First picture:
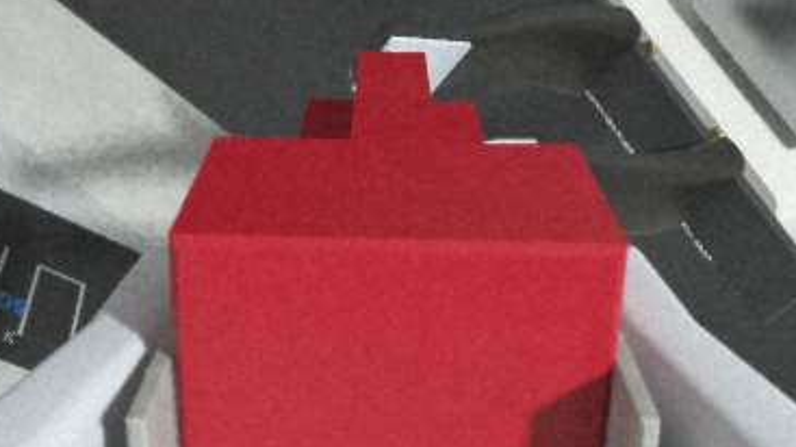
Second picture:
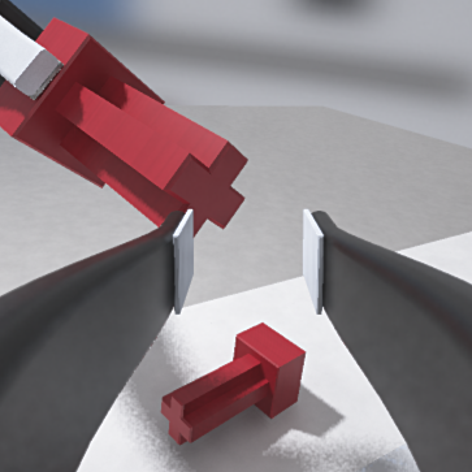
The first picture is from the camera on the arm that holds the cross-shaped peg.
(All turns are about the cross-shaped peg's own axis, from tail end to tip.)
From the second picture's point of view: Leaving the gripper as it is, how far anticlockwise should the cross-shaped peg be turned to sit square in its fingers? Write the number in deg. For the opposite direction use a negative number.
-2

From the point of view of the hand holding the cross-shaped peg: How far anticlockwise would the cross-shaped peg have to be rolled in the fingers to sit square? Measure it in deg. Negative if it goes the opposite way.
2

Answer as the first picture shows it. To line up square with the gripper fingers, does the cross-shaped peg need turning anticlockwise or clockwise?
Anticlockwise

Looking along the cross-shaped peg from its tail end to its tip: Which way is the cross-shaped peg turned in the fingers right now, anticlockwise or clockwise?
Clockwise

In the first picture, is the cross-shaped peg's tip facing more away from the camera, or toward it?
Away
